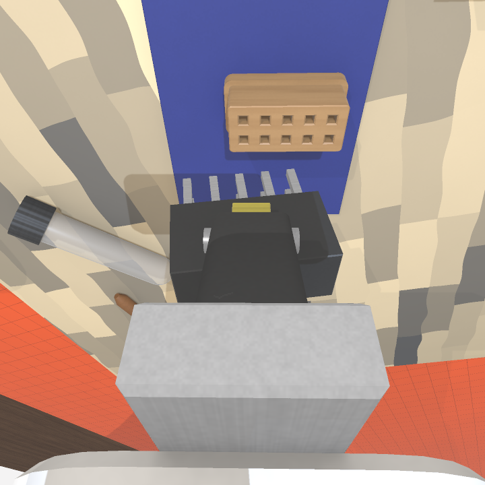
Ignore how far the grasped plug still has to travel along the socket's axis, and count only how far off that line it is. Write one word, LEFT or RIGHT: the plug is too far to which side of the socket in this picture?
LEFT

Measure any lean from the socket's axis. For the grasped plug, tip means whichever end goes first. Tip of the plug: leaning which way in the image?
Left

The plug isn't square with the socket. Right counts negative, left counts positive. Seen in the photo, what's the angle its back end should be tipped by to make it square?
8°
